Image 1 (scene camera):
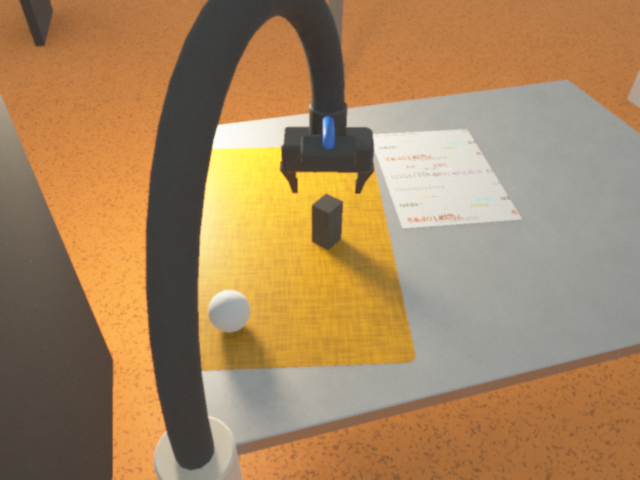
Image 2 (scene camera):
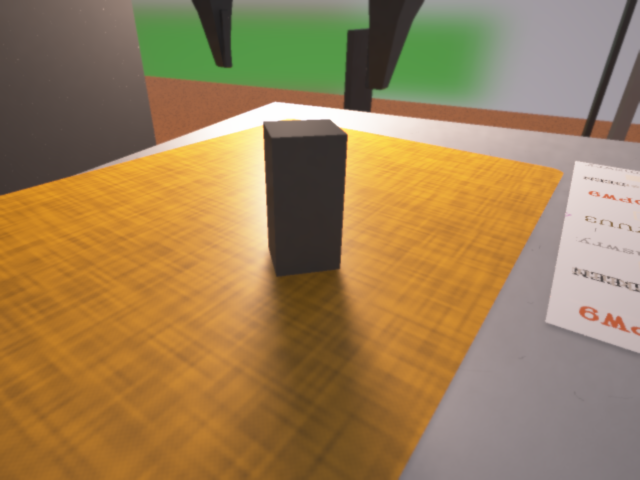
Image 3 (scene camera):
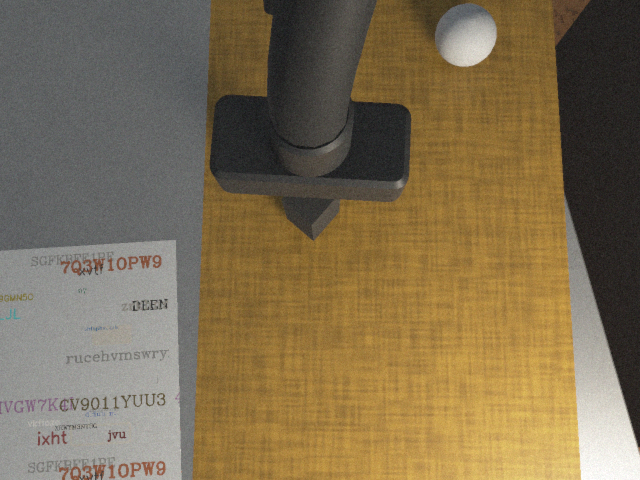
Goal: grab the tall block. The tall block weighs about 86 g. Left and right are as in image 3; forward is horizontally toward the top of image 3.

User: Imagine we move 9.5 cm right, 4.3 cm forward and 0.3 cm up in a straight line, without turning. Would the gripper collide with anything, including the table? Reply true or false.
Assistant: false
